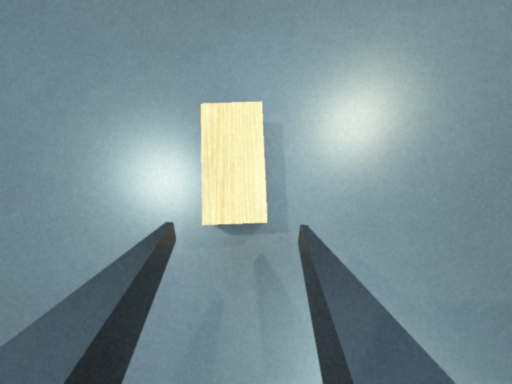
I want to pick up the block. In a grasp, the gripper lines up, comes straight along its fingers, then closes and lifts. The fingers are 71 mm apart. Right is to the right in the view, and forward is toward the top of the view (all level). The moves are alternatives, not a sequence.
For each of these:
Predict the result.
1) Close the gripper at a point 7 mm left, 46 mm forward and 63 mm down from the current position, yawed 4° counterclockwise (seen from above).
It's held firmly, and lifts cleanly.
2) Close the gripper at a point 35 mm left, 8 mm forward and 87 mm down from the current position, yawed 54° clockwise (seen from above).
It slips out as the fingers close.
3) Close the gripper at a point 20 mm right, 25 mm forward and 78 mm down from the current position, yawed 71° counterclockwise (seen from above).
It slips out as the fingers close.
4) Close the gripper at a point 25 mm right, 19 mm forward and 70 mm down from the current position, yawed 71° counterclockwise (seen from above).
A finger catches its edge, and pushes it aside.
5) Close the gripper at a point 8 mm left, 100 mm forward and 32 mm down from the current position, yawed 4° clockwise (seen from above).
The fingers miss it, and close on air.
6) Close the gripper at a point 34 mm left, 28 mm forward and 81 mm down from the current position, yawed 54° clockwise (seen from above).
It slips out as the fingers close.
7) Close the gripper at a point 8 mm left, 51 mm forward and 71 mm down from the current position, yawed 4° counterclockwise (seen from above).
It's held firmly, and lifts cleanly.
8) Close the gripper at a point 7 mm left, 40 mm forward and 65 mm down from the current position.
It's held firmly, and lifts cleanly.
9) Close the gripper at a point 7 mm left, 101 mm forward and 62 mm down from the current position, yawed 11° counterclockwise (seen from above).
It's held firmly, and lifts cleanly.
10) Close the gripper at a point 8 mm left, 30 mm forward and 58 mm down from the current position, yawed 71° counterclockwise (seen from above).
A finger hits the block on the way in.
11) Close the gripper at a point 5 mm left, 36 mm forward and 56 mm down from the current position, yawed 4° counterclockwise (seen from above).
It's held firmly, and lifts cleanly.
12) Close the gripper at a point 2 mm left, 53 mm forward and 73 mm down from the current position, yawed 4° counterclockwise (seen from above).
It's held firmly, and lifts cleanly.
